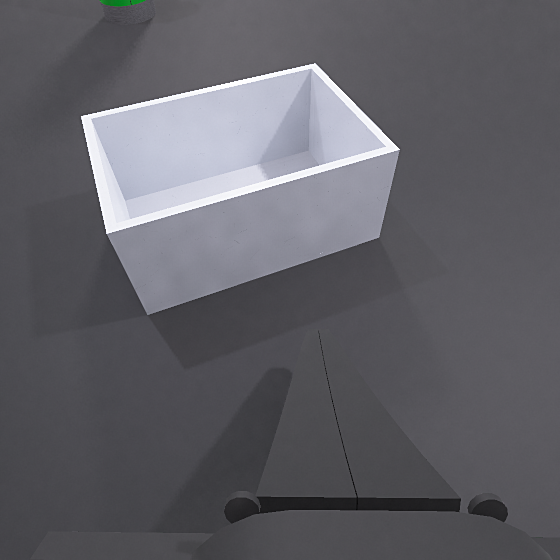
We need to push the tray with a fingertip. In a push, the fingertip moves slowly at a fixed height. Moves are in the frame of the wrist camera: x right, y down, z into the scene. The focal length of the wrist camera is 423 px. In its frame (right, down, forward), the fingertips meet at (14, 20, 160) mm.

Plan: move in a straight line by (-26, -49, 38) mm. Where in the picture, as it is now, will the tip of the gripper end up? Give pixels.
(255, 219)

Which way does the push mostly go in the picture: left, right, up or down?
up

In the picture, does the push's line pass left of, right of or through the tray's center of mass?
Through it

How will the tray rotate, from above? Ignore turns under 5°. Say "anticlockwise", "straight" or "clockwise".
straight

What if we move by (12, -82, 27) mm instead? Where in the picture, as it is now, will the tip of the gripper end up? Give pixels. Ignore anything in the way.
(339, 139)

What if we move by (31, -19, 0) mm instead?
(400, 283)

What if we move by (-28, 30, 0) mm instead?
(242, 412)
